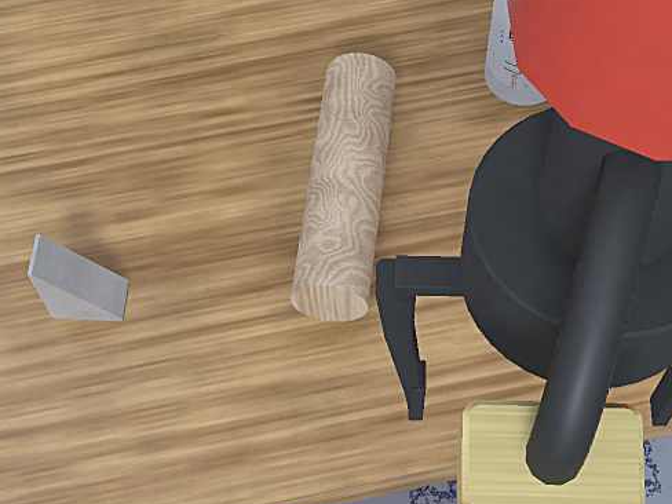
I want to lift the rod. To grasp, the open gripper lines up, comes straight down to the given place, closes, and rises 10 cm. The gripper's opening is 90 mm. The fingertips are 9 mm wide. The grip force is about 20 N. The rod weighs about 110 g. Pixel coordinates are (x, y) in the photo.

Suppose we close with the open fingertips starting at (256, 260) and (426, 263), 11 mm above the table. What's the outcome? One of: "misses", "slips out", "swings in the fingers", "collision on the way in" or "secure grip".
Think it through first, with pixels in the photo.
Way in: clear.
The fingers overlap it by 29 mm from their tips.
Width at the pads: 40 mm
Once gripped, the pads press on it head-on.
Weight: about 110 g
Center of mass: (346, 183), 44 mm horizontally from the middle of where it's gripped
The pads can hold that.
Answer: secure grip
